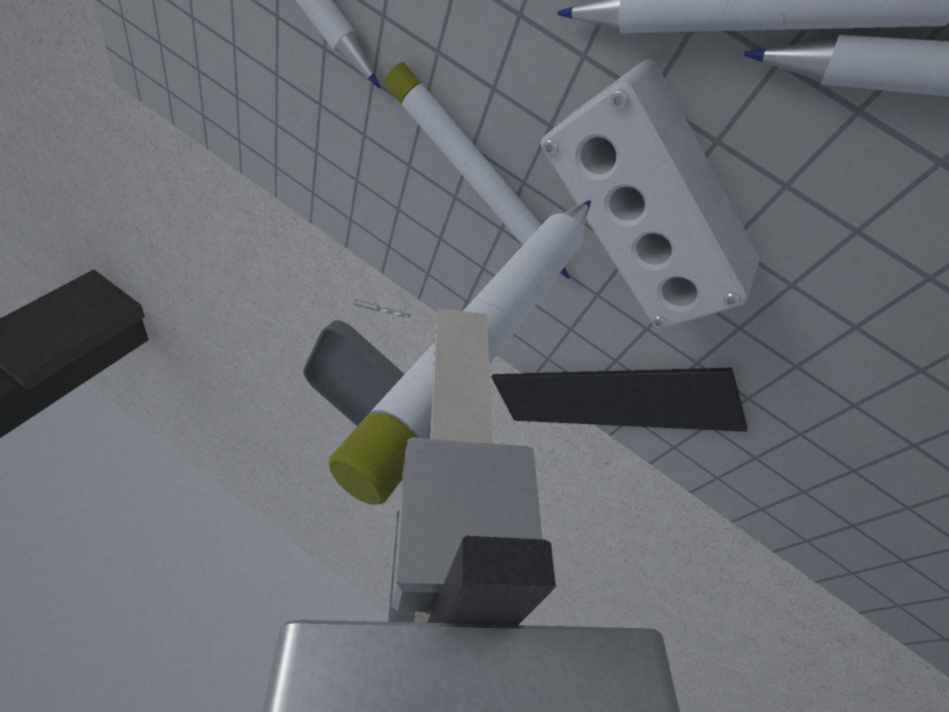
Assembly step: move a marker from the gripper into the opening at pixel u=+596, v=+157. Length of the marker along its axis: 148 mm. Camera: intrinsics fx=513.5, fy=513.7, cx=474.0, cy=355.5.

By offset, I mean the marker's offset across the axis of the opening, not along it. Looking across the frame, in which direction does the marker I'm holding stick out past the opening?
To the right.
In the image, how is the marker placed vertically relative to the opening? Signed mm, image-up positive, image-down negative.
-6 mm
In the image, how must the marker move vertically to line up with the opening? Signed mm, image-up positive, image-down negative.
+6 mm
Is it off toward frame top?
No
